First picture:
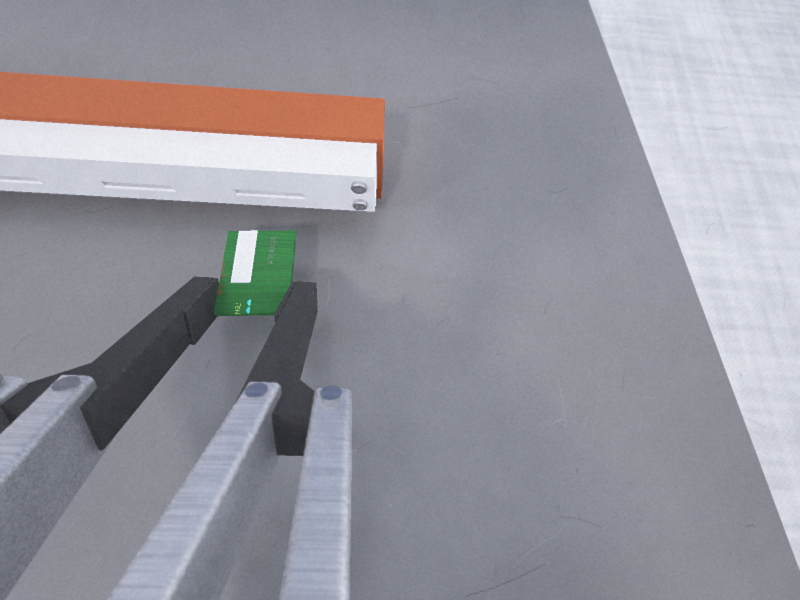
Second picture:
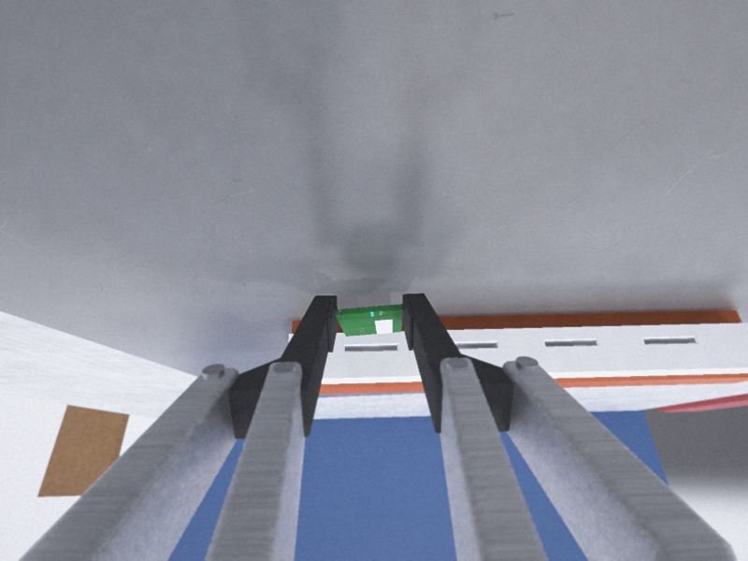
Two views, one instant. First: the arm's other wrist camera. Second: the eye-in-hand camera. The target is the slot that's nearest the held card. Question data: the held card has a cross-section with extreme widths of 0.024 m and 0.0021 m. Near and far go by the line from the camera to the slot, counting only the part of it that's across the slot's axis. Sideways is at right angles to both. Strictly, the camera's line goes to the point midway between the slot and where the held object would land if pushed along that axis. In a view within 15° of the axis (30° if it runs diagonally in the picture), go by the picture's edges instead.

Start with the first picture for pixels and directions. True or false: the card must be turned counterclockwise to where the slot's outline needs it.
False

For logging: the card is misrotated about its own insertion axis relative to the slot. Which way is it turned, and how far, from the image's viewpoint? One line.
counterclockwise 3 degrees

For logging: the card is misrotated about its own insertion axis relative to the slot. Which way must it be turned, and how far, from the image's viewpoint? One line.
clockwise 3 degrees

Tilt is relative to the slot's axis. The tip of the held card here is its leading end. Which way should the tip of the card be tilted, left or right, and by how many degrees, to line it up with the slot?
Right, 2 degrees

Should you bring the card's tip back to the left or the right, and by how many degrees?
The right, 2°

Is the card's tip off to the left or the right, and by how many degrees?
The left, 2°

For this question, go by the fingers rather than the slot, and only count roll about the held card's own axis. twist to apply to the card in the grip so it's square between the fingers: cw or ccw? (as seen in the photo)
cw

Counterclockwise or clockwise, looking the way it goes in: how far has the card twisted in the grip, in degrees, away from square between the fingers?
counterclockwise, 3 degrees

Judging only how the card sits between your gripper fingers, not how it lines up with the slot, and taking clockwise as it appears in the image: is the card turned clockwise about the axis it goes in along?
No

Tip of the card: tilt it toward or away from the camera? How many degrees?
Toward, 4°

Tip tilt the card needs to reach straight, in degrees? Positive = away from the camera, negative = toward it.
-4°

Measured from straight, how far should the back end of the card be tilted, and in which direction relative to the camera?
4°, away from the camera

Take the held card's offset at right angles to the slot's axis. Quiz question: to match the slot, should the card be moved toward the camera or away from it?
Toward it
